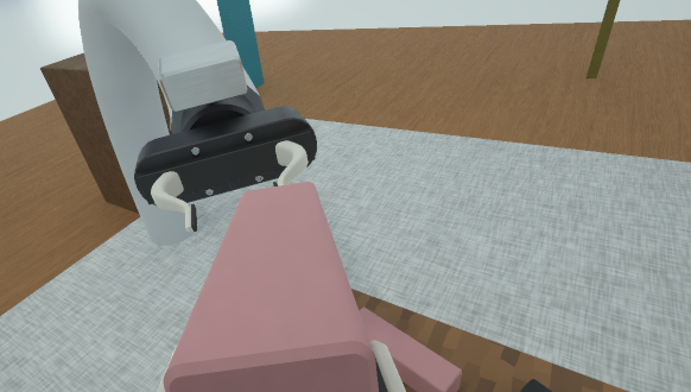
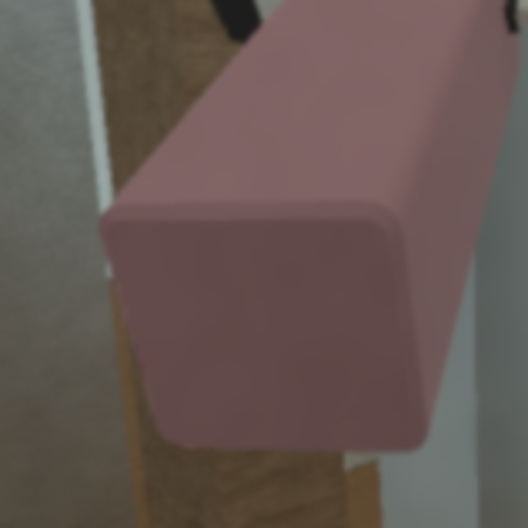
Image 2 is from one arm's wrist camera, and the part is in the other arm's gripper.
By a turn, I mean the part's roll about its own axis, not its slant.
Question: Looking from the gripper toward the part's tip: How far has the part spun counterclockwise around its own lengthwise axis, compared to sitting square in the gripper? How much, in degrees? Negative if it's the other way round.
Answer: 9.1
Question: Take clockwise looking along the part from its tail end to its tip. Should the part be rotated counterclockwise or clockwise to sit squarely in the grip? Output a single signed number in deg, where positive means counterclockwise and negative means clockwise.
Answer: -9.1
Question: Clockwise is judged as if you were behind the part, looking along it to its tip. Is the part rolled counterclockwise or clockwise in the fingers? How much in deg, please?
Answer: Counterclockwise, 9.1 degrees
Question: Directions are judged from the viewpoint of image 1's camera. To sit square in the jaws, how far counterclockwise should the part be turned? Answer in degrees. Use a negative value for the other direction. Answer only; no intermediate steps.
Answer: -9.1
